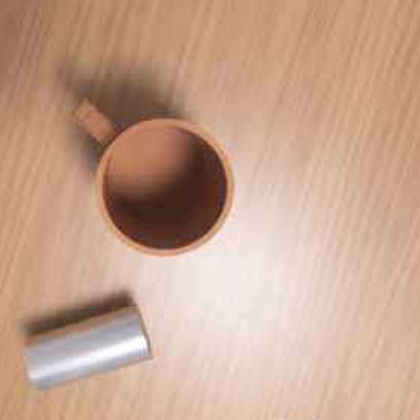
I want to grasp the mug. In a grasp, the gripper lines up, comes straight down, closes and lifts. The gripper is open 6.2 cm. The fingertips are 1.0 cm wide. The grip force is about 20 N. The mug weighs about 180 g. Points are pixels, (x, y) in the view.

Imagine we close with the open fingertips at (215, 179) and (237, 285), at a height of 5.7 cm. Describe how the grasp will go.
A finger hits the mug on the way in.
